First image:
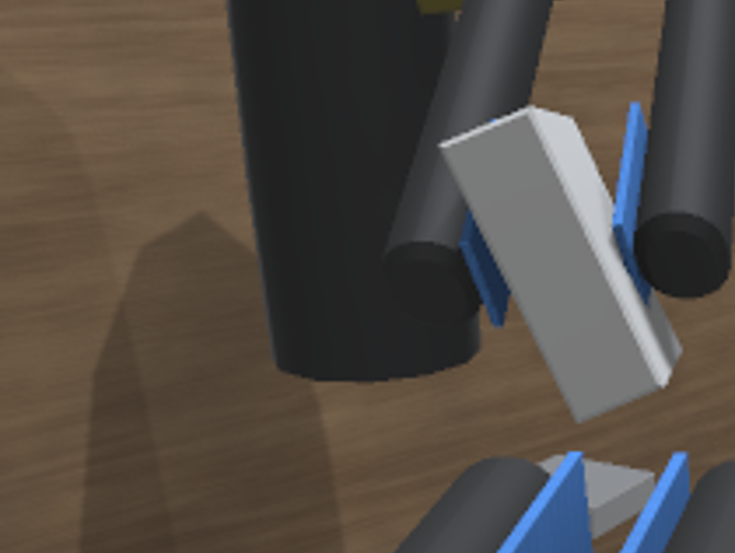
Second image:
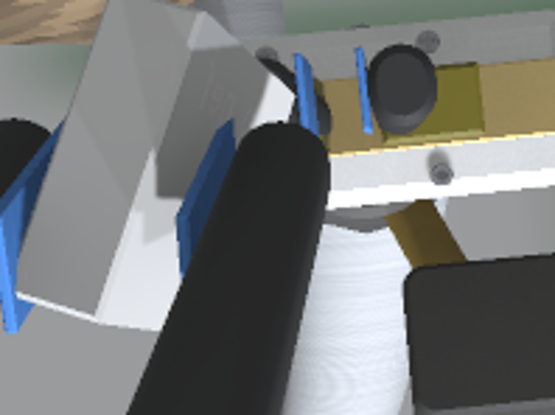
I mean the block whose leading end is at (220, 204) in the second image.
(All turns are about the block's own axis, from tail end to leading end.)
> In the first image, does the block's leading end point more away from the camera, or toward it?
toward
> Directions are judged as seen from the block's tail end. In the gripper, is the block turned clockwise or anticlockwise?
clockwise
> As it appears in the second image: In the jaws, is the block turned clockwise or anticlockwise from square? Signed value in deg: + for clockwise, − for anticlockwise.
16.3
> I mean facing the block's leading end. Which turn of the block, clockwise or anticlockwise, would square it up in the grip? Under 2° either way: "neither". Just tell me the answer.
clockwise
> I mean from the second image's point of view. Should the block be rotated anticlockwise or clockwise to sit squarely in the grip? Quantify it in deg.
anticlockwise, 16.3°
